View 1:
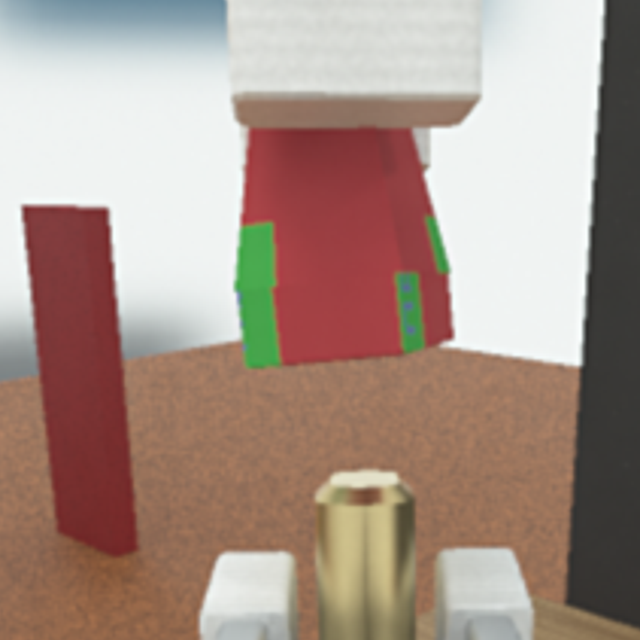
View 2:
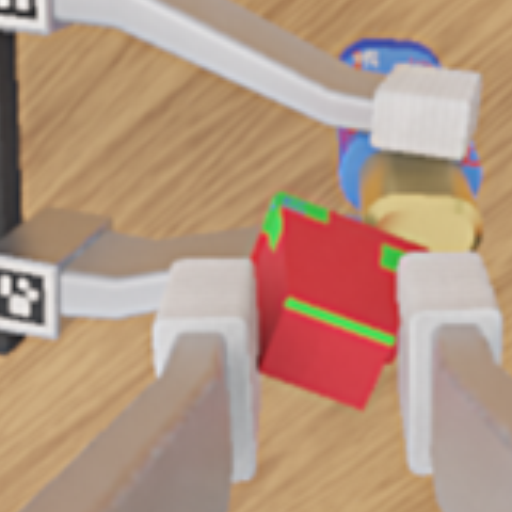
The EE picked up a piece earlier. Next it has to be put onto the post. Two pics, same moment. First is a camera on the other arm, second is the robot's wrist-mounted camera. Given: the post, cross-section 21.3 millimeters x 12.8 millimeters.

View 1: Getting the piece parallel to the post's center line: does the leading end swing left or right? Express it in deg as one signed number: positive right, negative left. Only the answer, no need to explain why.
-5
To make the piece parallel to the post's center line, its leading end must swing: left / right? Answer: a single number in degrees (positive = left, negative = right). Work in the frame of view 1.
5
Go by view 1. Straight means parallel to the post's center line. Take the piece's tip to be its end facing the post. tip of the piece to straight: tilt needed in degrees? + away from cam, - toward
-3°
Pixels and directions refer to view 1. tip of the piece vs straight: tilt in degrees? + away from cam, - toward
+3°
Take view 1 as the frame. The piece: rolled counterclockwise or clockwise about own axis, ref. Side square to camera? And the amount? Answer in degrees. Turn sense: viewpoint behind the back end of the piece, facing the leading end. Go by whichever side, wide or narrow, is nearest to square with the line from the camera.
17° clockwise
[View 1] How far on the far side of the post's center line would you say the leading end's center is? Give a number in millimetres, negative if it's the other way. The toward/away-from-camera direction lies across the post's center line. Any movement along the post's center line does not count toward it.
-15.6
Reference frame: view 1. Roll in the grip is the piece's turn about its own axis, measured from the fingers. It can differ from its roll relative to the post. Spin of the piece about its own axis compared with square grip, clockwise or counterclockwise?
clockwise
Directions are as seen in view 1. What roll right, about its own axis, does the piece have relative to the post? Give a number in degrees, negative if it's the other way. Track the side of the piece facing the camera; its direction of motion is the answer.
-17
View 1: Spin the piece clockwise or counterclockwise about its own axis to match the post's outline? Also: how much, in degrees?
17° counterclockwise
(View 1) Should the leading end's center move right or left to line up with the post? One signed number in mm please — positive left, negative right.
-0.5
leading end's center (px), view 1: (358, 353)
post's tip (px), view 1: (364, 478)
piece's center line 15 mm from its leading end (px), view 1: (344, 217)
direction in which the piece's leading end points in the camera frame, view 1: [0.10, 0.98, 0.18]
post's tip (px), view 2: (424, 234)
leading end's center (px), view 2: (334, 268)
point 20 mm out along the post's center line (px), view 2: (435, 287)
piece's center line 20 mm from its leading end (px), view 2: (329, 320)
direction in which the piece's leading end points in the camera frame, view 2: [0.02, -0.25, 0.97]
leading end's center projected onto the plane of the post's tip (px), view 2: (333, 227)
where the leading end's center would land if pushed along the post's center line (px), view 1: (361, 494)
